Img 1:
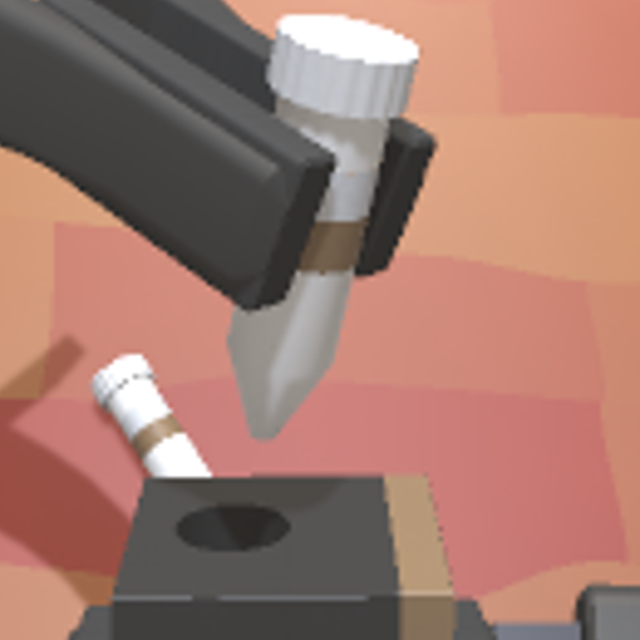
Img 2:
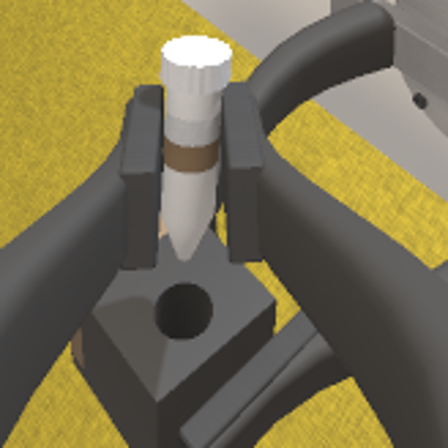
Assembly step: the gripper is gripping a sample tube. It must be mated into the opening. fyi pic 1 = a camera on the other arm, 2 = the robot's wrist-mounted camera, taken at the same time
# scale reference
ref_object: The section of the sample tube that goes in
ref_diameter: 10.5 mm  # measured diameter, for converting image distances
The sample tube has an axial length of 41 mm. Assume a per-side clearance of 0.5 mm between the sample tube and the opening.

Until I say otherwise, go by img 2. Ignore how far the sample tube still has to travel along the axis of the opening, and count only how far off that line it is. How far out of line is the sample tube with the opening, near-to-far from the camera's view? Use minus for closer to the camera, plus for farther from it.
+3.5 mm
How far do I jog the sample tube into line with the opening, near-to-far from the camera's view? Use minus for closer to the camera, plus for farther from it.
-3.5 mm
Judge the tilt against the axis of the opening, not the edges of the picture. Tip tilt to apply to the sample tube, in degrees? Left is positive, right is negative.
-3°
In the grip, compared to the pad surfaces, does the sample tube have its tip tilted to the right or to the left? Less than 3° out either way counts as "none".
left
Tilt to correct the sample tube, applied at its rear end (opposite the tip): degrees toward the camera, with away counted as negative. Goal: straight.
15°
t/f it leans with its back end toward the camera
false
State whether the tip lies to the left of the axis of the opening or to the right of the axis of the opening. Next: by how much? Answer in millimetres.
0.1 mm right
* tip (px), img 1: [262, 433]
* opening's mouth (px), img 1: [232, 527]
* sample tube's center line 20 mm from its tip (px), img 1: [302, 250]
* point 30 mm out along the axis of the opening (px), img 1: [238, 231]
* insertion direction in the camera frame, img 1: [-0.03, 1.00, 0.08]
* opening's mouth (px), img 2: [183, 310]
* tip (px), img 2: [184, 255]
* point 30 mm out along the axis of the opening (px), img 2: [184, 195]
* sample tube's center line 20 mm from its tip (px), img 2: [190, 158]
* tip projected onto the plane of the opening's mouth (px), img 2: [184, 293]
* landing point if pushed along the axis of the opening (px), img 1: [259, 536]
